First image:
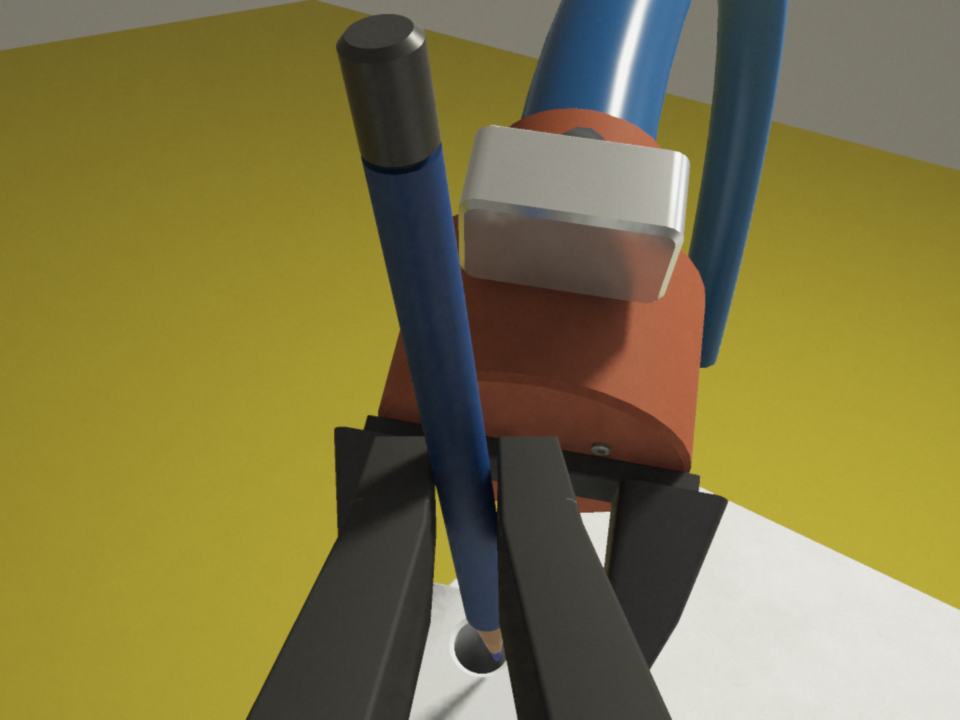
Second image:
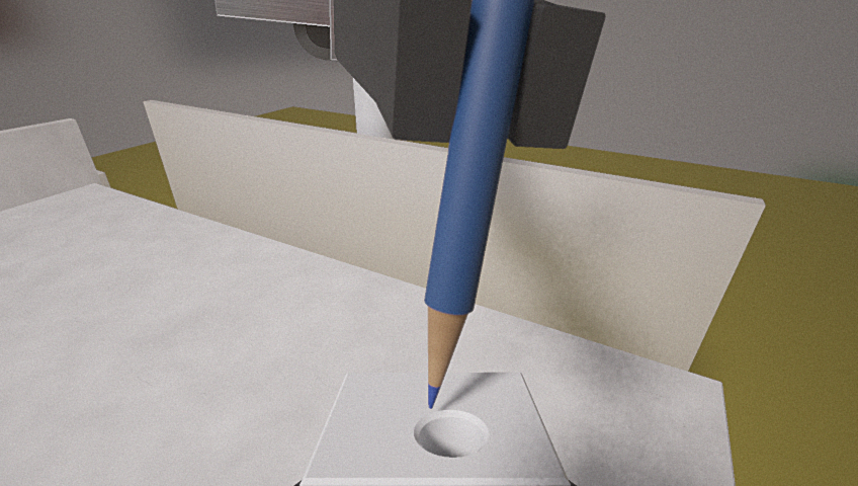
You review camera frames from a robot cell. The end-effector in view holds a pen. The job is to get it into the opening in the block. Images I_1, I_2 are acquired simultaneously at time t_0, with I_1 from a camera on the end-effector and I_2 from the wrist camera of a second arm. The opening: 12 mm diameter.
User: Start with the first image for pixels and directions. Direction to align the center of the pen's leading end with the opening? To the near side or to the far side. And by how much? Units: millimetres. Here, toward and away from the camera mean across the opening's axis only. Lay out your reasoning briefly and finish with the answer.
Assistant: The first image: leading end at [497, 659], opening at [481, 644]
The second image: leading end at [430, 407], opening at [451, 431]
Let g be the gap along the axis, d the offset away from the first image's camera, and s the offset to the right in the first image
s ≈ 3.7 mm
In the first image it looks -2.4 mm out along the axis: 0.36 g + 0.93 d - 0.02 s = -2.4
In the second image it looks 4.1 mm out along the axis: 0.82 g - 0.57 d - 0.04 s = 4.1
Solving: g = 2.7 mm, d = -3.6 mm
Answer: far side, 3.6 mm
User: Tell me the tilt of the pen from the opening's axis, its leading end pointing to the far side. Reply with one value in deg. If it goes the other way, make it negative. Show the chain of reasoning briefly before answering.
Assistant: Leading end at [497, 659]
50 mm back along its center line: [472, 529]
If it were straight, that would be at [517, 551]
The difference has a component of 16.6 px to the far side
At about 5.35 px/mm, that's 16.6 / 5.35 = 3.1 mm
Its back end leans asin(3.1 / 50) = 4° that way, so its leading end points to the near side
Answer: -4
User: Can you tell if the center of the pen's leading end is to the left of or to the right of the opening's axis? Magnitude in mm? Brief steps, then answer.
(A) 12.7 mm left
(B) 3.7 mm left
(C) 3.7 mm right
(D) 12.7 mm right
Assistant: Leading end at [497, 659], opening at [481, 644]
Gap along the axis ≈ 2.8 mm
Pushed straight in, it lands at [496, 663]
Its miss has a component of 17.5 px right
Scale that way ≈ 4.68 px/mm
Offset = 17.5 / 4.68 = 3.7 mm
Answer: C
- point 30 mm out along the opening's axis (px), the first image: [490, 585]
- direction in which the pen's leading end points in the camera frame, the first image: [0.10, 0.68, 0.73]
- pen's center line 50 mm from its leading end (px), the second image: [478, 140]
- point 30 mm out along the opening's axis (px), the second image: [451, 273]
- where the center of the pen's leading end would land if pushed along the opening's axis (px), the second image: [430, 420]
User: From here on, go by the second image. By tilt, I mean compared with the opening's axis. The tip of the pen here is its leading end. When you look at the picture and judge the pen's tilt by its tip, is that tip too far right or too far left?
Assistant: The tip is too far left.
